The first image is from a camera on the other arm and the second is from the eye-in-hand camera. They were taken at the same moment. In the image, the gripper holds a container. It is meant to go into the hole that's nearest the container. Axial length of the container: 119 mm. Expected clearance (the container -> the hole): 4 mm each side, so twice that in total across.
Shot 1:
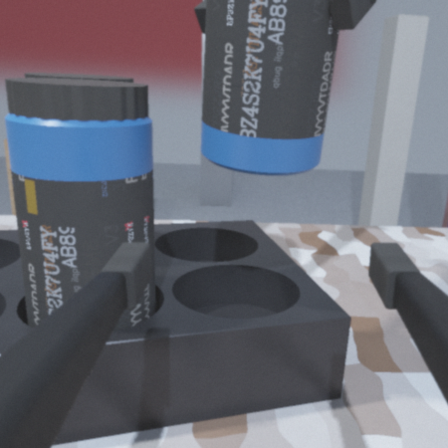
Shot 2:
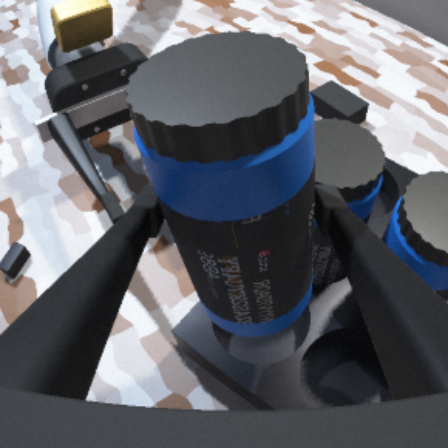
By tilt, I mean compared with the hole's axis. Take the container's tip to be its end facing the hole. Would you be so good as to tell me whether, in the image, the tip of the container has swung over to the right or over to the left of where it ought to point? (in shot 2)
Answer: It has swung 5° over to the right.
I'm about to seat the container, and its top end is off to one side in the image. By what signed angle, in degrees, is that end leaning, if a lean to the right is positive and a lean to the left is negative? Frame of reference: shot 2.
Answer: -5°
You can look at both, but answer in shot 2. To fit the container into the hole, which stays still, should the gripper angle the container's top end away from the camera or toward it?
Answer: Angle the top end 4 degrees toward the camera.
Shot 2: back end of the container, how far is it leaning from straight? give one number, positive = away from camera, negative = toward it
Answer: +4°
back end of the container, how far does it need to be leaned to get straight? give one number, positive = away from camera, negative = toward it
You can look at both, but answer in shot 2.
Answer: -4°
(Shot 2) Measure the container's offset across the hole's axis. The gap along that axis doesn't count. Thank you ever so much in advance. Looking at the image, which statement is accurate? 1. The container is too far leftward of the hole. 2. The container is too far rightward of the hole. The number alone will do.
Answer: 1
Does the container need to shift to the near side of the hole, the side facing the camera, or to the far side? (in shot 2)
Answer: far
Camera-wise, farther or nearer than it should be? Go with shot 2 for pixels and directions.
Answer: Nearer
